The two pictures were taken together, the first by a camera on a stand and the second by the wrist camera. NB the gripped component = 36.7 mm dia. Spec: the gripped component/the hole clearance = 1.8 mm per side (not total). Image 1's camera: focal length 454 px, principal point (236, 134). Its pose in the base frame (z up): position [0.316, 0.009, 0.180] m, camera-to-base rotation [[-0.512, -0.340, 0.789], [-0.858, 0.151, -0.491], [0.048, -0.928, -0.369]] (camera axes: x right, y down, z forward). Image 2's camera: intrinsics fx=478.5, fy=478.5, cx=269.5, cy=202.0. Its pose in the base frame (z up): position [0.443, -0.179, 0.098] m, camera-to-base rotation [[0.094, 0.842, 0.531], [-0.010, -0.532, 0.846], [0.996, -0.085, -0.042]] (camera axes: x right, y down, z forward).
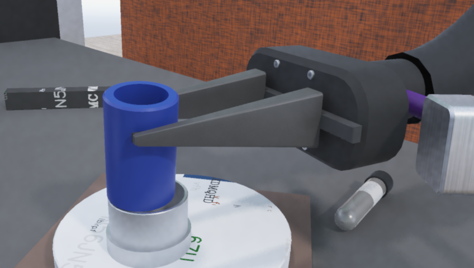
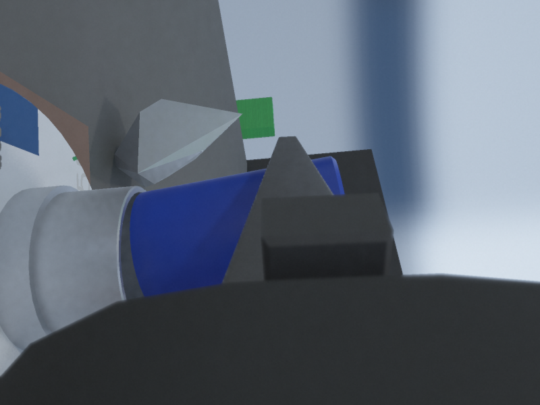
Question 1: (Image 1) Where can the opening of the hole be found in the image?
(148, 193)
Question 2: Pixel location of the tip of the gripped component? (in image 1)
(141, 191)
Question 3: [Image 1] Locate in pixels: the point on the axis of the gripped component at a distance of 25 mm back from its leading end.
(141, 151)
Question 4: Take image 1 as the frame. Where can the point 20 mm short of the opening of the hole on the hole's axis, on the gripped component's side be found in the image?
(147, 160)
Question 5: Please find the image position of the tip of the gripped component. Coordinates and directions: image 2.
(155, 251)
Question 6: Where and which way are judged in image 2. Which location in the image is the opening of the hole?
(145, 259)
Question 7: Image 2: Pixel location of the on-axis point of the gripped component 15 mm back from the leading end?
(203, 243)
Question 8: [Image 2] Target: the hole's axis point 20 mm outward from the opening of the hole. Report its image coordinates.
(212, 254)
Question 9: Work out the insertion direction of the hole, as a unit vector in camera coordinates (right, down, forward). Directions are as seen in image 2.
[-1.00, 0.08, 0.04]
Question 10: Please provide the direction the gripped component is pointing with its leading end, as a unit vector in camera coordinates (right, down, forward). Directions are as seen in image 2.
[-0.98, 0.18, 0.09]
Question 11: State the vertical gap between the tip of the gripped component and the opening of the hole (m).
0.002
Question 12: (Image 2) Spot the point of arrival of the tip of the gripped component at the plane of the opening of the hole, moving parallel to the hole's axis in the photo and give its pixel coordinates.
(148, 252)
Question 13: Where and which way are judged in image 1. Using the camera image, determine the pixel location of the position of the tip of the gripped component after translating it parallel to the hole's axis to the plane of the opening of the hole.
(141, 194)
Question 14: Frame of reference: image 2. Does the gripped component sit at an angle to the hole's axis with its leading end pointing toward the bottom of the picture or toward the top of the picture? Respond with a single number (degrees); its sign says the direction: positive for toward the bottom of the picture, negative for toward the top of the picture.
5
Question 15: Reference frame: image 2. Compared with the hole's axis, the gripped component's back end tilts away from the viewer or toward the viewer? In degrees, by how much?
4° toward
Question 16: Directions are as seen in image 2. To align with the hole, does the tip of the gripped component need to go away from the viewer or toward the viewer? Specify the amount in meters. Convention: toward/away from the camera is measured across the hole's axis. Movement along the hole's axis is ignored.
0.003 m toward
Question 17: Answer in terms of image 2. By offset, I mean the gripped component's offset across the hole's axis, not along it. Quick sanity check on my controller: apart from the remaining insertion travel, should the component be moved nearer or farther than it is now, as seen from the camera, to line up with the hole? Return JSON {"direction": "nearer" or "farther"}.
{"direction": "nearer"}
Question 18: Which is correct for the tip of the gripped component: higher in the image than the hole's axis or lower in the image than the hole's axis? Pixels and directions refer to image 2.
higher
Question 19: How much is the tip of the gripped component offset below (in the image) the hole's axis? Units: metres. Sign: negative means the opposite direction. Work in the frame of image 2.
-0.002
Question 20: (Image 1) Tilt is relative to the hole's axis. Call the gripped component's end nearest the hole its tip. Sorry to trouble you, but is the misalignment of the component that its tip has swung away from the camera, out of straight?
Yes
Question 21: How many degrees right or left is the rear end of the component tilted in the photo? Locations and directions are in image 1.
2° right.
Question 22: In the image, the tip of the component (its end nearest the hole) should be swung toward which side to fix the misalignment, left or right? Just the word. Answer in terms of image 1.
right
